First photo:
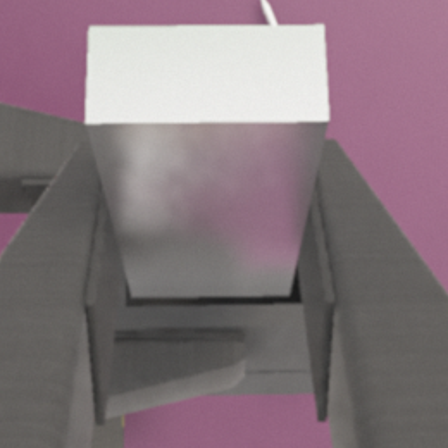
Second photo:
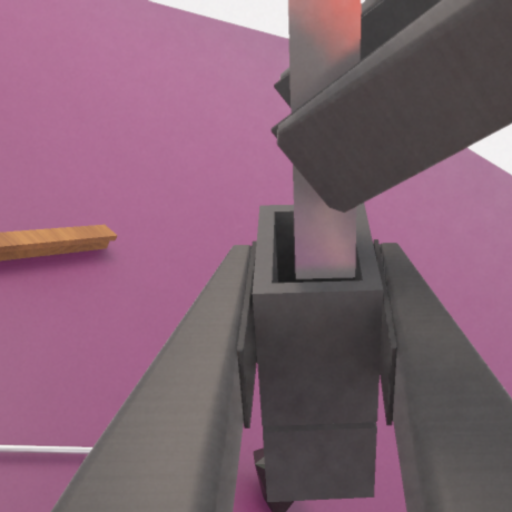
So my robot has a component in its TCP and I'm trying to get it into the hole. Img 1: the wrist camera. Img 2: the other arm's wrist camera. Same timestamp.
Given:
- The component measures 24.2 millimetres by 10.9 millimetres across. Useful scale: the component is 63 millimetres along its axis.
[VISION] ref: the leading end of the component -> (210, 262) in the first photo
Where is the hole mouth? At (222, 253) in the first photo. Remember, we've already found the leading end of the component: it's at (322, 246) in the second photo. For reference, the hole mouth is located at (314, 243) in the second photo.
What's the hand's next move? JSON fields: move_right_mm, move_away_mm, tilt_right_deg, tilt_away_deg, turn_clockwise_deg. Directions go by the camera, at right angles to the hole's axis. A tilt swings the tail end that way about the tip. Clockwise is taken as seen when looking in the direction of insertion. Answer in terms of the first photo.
{"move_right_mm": 1.9, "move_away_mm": 1.6, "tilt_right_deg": 0, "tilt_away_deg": 0, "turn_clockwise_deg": 0}
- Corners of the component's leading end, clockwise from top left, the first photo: (133, 230), (286, 228), (288, 295), (132, 297)
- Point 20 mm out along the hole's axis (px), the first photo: (223, 208)
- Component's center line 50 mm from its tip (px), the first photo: (208, 127)
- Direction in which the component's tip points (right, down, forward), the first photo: [-0.02, 0.37, 0.93]
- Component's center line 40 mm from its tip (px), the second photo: (321, 39)
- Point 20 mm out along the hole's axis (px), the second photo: (313, 148)
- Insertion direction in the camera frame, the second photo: [0.00, 0.86, 0.52]
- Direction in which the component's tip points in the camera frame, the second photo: [0.00, 0.86, 0.52]
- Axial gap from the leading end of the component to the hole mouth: 0.2 mm
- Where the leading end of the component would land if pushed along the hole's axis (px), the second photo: (322, 247)
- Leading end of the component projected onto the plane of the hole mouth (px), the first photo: (210, 263)
